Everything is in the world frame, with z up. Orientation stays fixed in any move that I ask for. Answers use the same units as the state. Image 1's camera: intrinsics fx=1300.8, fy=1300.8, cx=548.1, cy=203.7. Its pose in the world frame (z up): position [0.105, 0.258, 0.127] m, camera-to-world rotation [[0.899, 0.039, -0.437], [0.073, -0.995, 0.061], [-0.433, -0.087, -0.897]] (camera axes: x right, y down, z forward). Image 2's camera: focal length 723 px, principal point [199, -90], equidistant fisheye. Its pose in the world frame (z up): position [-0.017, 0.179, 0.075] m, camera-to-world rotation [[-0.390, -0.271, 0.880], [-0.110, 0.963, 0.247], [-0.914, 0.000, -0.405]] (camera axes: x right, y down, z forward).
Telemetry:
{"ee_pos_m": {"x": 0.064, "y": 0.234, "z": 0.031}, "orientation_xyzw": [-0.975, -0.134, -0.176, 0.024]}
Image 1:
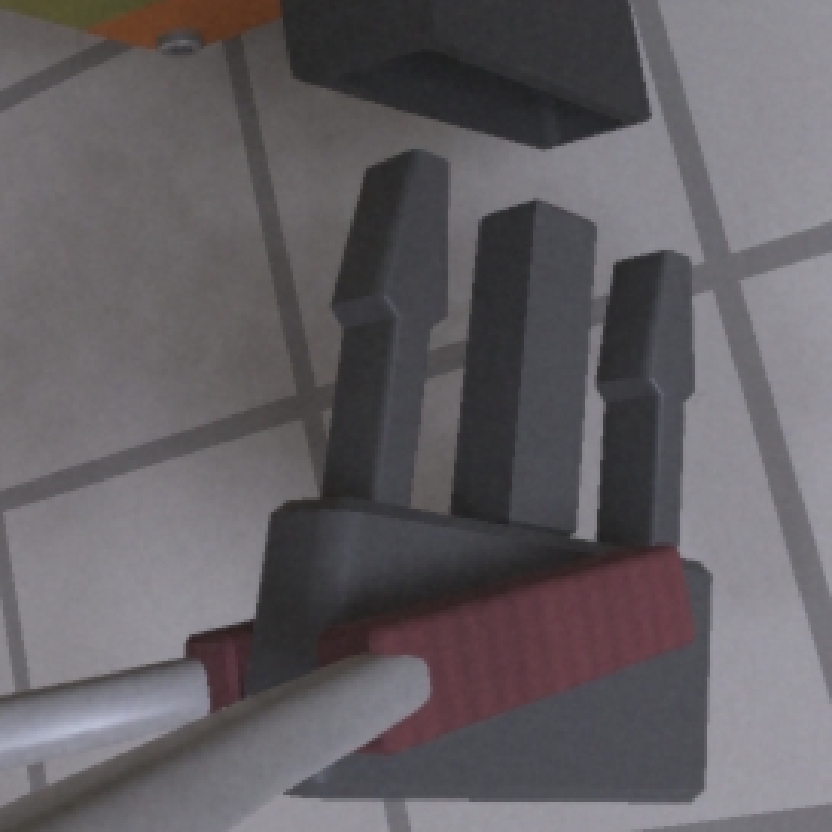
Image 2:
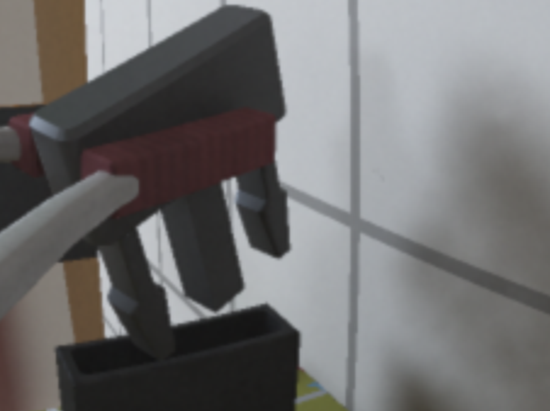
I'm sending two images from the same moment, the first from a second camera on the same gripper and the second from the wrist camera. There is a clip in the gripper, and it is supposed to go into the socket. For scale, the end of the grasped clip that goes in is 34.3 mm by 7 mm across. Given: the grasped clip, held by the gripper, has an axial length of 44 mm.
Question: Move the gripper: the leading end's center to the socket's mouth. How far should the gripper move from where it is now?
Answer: {"x": -0.001, "y": 0.008, "z": 0.006}
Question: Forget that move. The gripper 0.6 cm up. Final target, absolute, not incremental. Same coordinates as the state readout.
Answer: {"x": 0.064, "y": 0.234, "z": 0.037}
